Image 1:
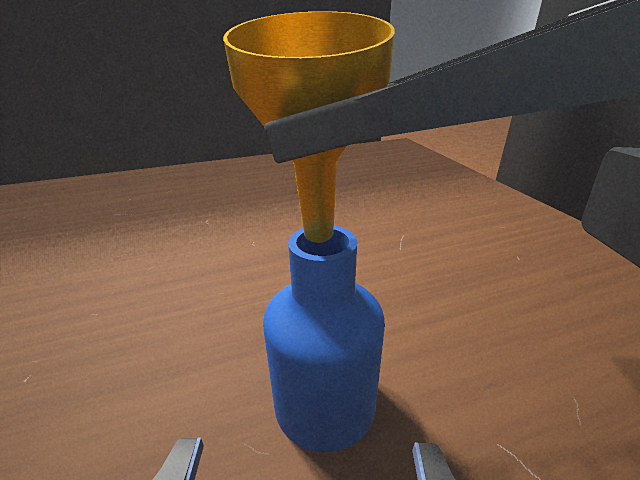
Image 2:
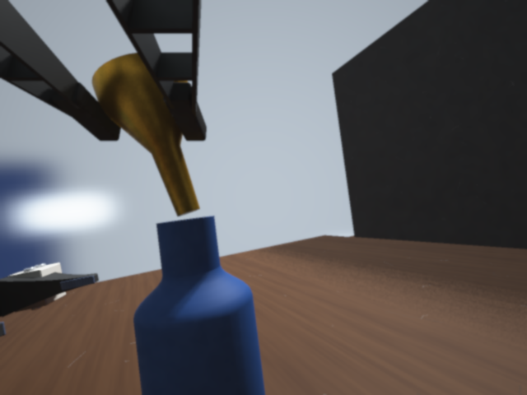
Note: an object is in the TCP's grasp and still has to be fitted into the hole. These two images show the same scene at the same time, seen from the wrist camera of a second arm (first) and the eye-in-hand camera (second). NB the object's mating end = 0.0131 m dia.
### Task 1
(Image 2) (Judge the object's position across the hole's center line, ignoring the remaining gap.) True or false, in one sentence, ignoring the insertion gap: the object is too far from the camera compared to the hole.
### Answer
True, it is too far from the camera.

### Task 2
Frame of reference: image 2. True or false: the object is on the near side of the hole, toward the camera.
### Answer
False

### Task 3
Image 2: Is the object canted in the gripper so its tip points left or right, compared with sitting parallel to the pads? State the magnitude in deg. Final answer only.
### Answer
Right, 20°
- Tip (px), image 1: (318, 232)
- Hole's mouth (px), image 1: (322, 241)
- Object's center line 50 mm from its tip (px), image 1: (311, 90)
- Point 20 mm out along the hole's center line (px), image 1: (321, 189)
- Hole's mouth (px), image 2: (186, 219)
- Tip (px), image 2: (188, 212)
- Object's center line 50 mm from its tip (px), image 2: (151, 108)
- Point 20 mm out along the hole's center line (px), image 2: (180, 174)
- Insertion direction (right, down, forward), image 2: [0.13, 0.99, -0.03]
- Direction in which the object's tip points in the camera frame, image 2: [0.35, 0.94, -0.02]
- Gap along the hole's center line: 2.8 mm
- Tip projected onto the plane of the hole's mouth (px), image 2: (189, 218)
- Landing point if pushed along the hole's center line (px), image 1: (318, 239)

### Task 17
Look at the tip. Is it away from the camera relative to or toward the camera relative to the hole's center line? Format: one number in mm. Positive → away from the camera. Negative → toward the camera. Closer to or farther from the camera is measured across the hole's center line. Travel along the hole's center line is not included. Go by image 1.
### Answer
1.4
